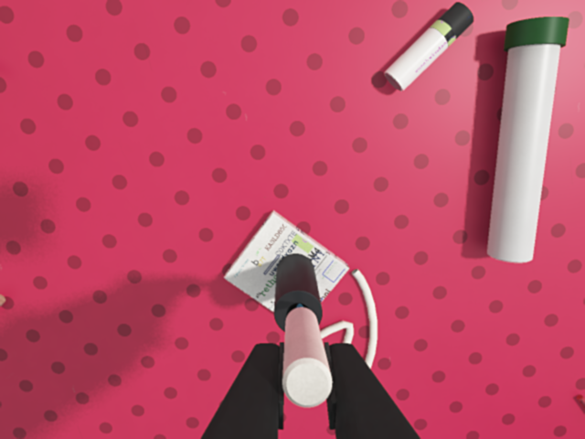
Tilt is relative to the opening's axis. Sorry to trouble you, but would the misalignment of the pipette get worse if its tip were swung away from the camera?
Yes
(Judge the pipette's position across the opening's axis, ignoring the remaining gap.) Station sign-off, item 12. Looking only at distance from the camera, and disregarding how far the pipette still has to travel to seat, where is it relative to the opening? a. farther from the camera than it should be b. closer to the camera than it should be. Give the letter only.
b
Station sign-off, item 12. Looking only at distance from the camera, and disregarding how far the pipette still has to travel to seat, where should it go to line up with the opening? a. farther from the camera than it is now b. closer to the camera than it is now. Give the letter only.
a
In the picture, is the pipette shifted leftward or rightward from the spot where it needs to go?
It's shifted rightward.
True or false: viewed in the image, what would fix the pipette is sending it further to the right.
False
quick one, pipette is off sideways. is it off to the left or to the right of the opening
to the right
